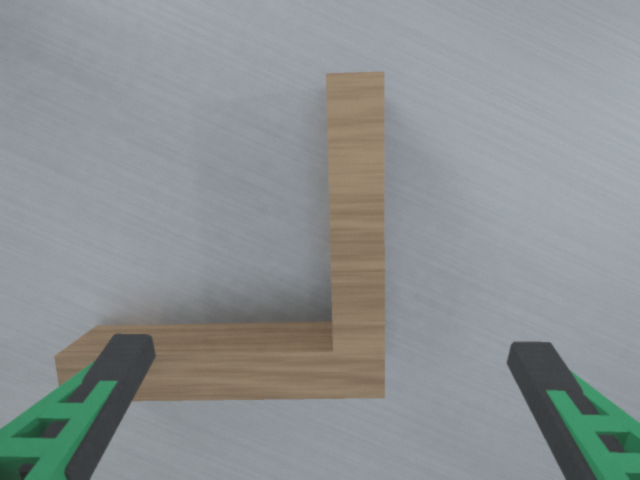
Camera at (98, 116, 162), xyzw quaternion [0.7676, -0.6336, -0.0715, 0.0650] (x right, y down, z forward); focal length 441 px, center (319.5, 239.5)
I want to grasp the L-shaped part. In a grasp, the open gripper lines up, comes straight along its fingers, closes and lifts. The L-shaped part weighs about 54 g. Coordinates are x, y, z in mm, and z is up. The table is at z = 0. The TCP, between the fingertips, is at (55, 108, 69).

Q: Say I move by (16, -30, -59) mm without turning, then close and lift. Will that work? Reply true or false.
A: true
